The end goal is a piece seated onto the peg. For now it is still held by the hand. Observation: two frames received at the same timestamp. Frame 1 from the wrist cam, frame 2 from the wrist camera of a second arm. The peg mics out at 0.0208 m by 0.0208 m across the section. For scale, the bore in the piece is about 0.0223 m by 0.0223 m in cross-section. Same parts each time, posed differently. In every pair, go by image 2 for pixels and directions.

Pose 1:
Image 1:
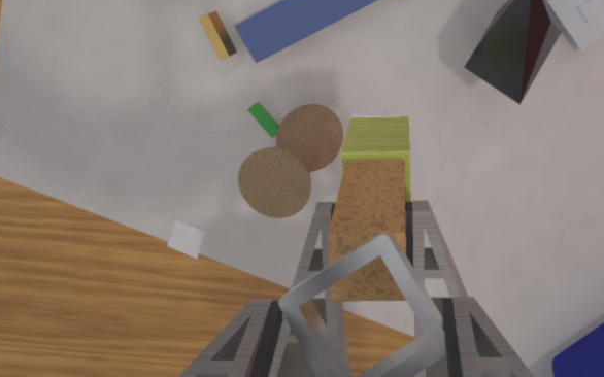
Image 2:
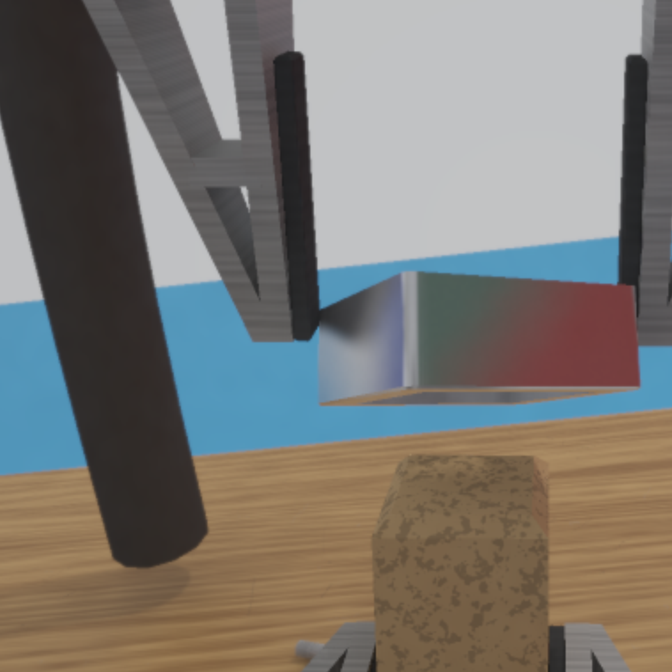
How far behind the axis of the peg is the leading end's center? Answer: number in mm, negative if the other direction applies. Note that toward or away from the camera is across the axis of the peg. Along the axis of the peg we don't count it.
-3.1

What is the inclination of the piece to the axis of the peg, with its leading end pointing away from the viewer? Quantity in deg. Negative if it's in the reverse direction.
-24

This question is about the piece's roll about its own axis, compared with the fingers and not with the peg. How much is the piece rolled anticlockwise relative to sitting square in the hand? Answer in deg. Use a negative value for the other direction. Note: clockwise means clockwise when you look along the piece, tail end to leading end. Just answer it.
31

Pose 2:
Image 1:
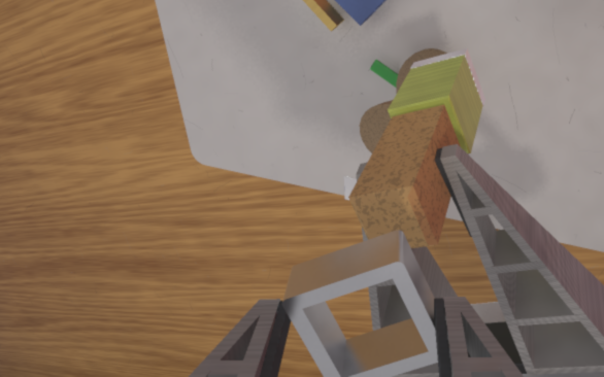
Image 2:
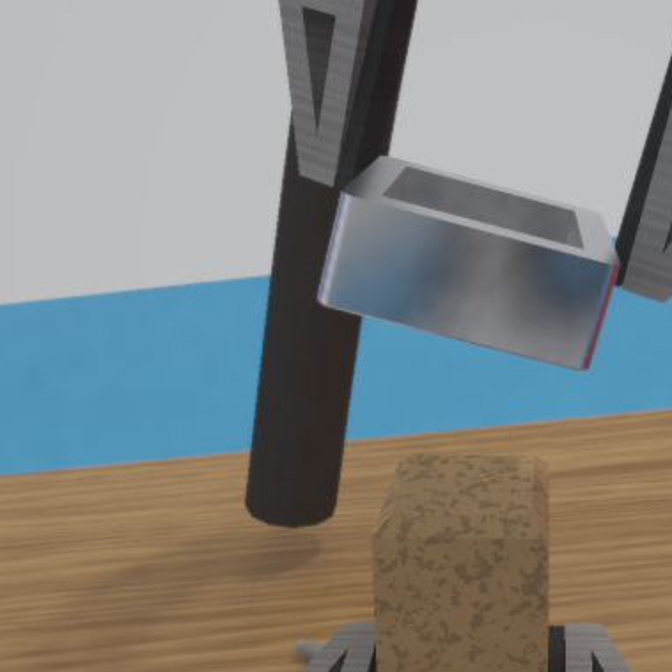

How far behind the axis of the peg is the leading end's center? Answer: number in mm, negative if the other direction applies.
-1.9

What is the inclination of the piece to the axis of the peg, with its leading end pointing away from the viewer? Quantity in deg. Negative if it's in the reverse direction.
2

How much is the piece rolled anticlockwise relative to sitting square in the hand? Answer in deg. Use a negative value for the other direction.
21
